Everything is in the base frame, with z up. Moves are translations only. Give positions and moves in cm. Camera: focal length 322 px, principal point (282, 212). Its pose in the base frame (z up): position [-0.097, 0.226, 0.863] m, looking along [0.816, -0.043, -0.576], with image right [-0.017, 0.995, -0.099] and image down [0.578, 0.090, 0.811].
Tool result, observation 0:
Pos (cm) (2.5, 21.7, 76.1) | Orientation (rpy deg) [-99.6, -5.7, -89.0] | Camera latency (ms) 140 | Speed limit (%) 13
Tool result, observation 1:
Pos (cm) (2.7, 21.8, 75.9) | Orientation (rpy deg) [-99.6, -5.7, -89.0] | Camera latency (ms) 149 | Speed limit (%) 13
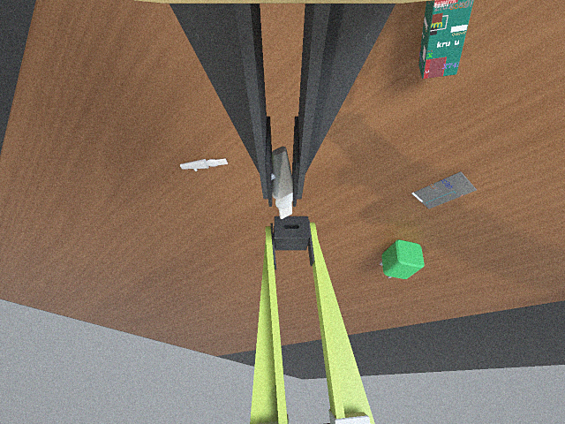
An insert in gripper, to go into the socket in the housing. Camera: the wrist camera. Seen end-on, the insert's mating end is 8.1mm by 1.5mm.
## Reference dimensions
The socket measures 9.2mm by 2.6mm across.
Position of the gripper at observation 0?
(2.5, 21.7, 76.1)
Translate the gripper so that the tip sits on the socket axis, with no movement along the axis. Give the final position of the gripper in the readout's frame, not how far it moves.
(2.8, 22.2, 76.2)
